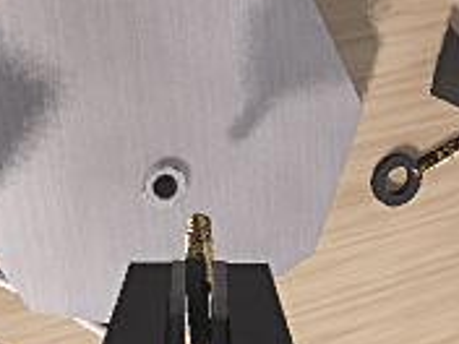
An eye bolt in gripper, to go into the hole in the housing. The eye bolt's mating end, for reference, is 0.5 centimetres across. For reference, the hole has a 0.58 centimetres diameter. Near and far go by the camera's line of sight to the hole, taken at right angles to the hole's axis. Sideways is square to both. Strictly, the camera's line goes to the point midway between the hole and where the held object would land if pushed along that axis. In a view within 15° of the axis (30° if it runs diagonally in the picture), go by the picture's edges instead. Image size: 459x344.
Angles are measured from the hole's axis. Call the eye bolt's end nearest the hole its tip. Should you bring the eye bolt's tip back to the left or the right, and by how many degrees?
The left, 13°

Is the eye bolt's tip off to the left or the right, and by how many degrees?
The right, 13°

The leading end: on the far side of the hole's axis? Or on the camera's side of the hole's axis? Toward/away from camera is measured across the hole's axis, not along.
far side

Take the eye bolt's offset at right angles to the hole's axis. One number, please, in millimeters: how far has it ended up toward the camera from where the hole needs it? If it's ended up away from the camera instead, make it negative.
-2 mm

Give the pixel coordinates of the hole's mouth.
(165, 187)

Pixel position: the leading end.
(199, 222)

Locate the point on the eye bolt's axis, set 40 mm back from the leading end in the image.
(198, 325)

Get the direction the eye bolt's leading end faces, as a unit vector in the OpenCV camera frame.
[0.02, -0.29, 0.96]

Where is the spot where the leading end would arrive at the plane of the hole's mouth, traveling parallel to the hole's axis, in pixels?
(178, 189)
